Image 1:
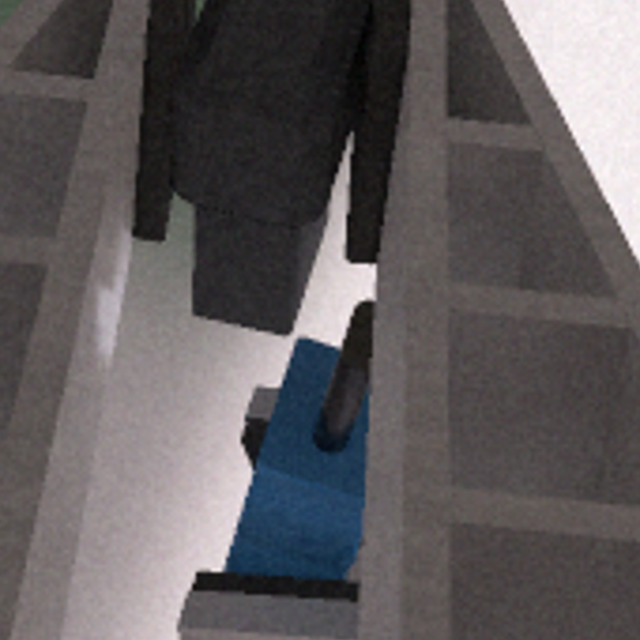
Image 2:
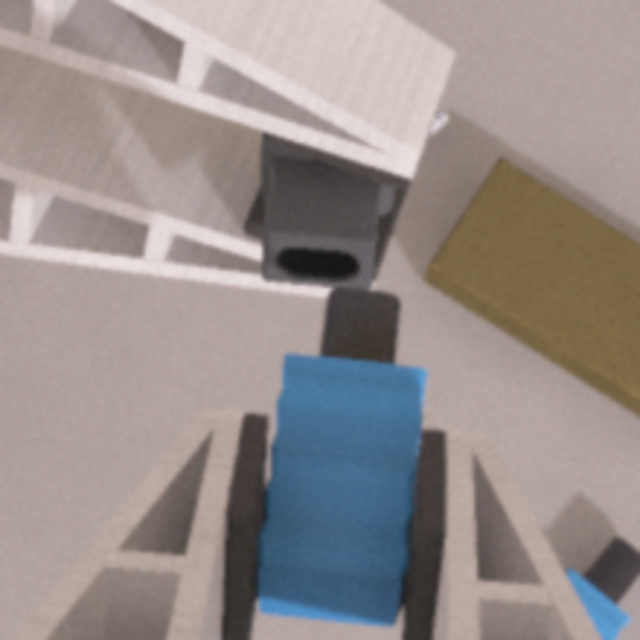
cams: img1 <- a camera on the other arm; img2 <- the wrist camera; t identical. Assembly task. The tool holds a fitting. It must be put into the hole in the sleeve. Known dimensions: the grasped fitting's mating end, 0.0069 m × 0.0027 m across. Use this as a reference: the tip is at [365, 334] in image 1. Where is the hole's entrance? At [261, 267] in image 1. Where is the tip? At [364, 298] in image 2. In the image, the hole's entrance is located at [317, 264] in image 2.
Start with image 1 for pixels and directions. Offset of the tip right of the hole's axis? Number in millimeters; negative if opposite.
+7.6
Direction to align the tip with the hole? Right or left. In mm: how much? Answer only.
Left, 7.6 mm
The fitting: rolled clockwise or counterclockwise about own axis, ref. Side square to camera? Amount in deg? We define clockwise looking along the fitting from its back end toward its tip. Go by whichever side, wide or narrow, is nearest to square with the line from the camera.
Clockwise, 2°
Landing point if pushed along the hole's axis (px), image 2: [371, 217]
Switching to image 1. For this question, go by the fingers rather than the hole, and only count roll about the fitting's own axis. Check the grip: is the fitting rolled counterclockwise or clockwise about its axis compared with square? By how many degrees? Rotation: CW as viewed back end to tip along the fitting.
0°
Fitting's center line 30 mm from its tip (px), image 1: [288, 554]
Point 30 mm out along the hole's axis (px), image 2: [289, 502]
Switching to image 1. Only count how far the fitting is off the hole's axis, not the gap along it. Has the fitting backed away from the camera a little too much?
Yes
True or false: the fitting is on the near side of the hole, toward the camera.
False
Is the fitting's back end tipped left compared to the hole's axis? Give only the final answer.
Yes
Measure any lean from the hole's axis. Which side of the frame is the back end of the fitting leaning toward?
Left
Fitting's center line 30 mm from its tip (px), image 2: [330, 586]
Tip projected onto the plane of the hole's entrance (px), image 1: [376, 236]
